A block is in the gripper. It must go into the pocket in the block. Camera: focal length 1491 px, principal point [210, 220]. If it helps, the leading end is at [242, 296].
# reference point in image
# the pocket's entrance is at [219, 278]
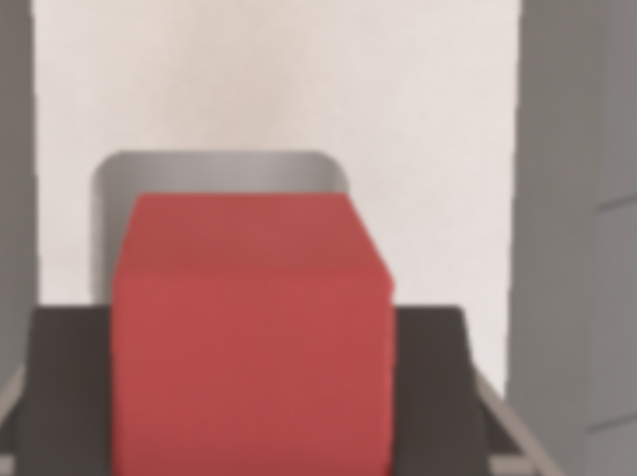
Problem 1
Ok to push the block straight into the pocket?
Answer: Yes. It's lined up and straight, so push it straight in.
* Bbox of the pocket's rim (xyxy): [87, 149, 351, 402]
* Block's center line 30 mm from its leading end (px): [250, 382]
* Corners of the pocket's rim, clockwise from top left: [87, 149], [351, 149], [346, 402], [91, 402]
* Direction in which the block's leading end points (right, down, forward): [0.00, -0.19, 0.98]

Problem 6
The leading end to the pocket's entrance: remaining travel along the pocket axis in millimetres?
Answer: Unclear when looking along the axis: about 1 to 18 mm. A look from the side would settle it.
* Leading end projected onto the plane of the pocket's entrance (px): [240, 266]
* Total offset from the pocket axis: 3 mm
